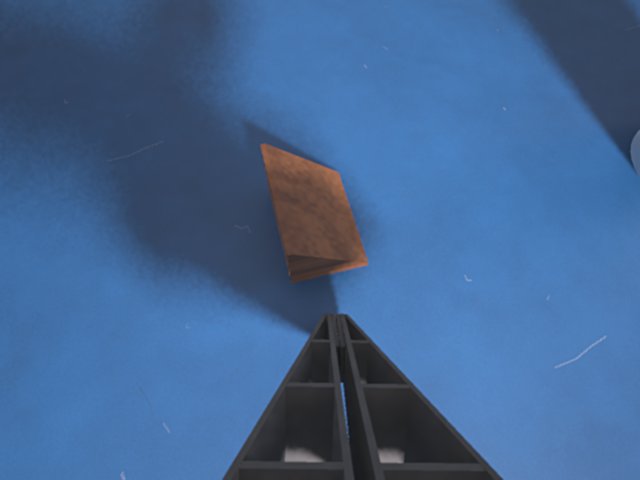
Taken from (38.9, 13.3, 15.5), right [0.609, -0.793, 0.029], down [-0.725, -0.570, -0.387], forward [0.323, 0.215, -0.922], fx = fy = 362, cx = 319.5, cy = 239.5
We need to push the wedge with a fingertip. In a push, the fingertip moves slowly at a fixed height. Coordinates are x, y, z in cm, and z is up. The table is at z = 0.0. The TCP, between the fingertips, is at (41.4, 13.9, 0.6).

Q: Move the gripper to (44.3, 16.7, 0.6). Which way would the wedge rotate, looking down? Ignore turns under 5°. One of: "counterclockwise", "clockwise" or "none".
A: counterclockwise

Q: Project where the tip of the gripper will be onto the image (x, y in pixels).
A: (324, 238)

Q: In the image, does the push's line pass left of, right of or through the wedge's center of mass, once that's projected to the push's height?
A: Right of it

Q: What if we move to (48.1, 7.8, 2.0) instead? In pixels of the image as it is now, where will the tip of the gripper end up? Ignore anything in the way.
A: (562, 284)
